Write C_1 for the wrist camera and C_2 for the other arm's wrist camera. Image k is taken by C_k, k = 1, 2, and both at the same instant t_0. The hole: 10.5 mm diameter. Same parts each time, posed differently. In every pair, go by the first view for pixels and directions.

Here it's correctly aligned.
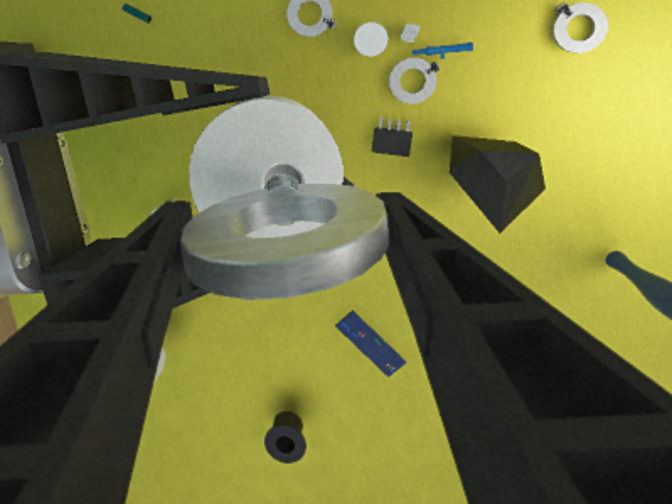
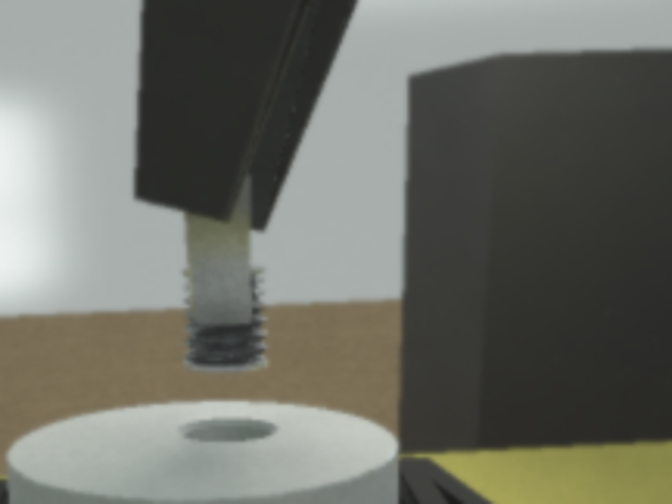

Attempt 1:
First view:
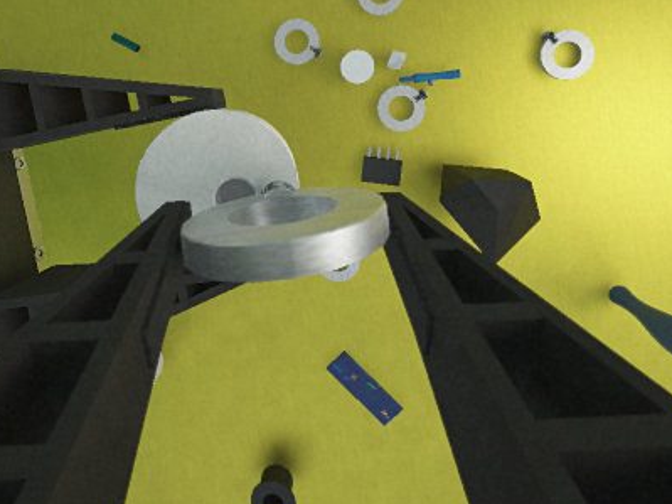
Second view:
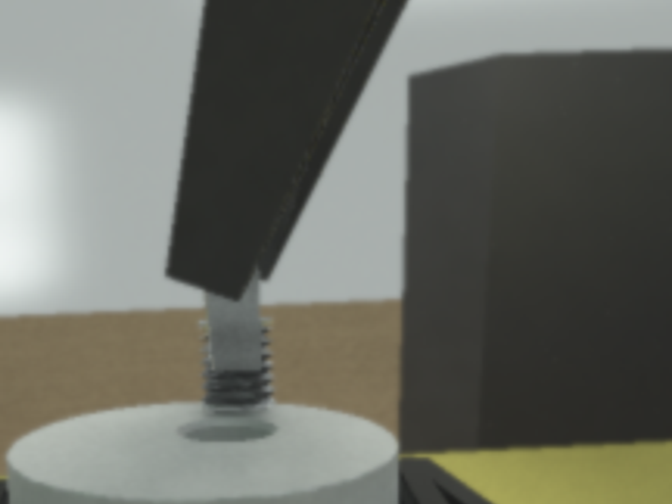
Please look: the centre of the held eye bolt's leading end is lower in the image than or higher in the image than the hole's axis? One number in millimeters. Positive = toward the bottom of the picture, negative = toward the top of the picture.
0
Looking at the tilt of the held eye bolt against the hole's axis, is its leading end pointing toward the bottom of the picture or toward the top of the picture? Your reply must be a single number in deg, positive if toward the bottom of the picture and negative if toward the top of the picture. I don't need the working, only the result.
+2
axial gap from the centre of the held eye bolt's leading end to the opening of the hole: 0 mm
